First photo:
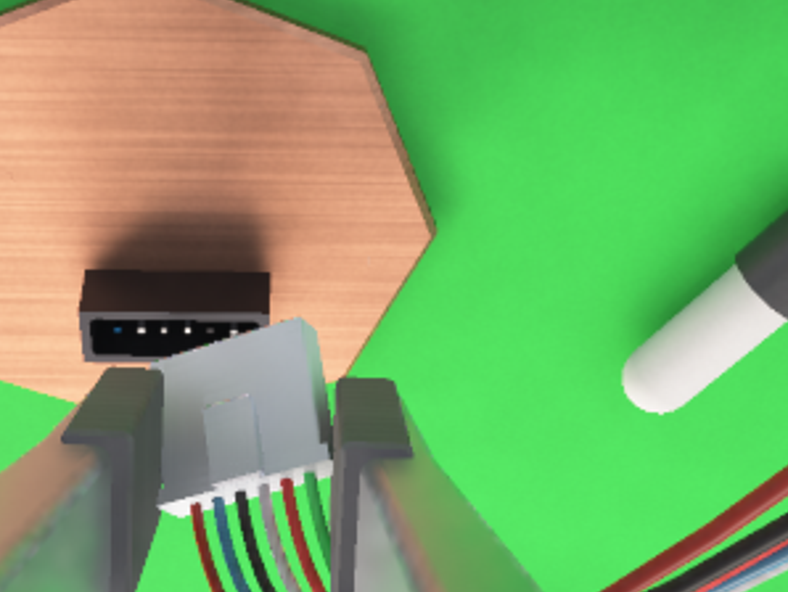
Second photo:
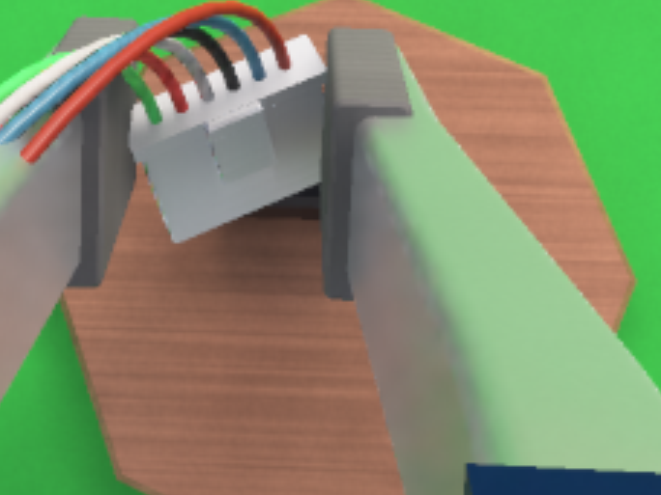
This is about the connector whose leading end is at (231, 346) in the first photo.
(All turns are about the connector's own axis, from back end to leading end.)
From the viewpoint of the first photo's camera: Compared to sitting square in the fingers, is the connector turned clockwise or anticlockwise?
Anticlockwise
